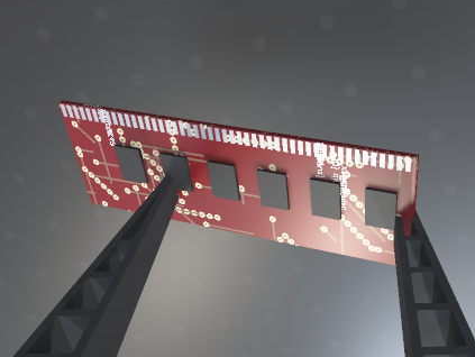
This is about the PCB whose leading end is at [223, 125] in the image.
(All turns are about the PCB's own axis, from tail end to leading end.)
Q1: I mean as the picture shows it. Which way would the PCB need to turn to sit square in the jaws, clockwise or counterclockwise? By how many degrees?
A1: Counterclockwise, 19°
